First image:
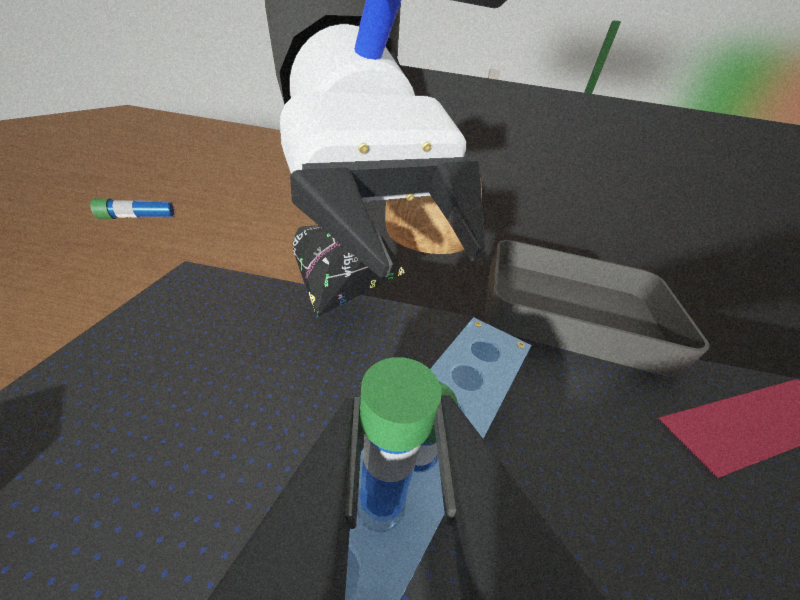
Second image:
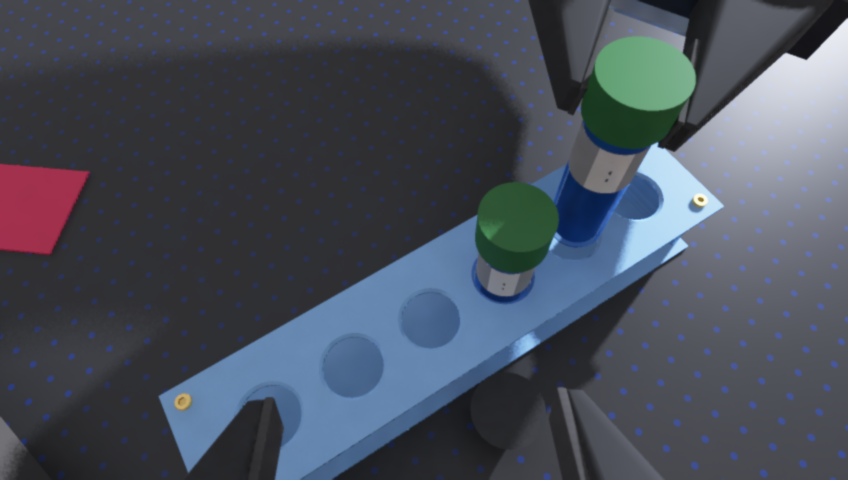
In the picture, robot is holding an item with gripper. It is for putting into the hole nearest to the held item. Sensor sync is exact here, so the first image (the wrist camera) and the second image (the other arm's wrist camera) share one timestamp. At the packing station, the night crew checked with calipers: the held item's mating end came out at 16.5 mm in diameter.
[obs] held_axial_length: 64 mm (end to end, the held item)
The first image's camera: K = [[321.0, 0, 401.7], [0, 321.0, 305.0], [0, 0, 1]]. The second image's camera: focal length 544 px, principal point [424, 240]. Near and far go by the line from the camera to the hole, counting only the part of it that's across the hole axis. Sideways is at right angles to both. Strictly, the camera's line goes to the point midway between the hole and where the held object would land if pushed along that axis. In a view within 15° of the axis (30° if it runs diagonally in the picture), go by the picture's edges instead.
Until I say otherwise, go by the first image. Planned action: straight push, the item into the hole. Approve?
Yes. It's lined up and straight, so guide it straight in.
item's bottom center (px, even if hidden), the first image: [382, 497]
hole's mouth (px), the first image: [380, 502]
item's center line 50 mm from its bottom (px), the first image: [395, 420]
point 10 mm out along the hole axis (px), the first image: [383, 491]
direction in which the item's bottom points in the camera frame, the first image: [-0.11, 0.78, 0.61]
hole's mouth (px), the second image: [570, 233]
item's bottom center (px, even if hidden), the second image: [573, 224]
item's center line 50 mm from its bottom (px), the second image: [623, 118]
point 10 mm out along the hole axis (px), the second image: [577, 218]
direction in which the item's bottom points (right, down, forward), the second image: [0.02, 0.45, 0.89]
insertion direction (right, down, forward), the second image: [0.03, 0.46, 0.89]
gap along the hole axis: 5.5 mm
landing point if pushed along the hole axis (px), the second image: [570, 233]
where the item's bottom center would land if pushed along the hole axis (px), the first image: [381, 503]
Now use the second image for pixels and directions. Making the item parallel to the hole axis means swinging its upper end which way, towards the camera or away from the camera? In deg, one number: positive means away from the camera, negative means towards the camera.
0
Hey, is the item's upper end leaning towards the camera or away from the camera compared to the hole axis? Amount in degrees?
0°
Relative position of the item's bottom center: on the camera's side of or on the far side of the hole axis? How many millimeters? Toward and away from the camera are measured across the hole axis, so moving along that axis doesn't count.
far side, 0.1 mm
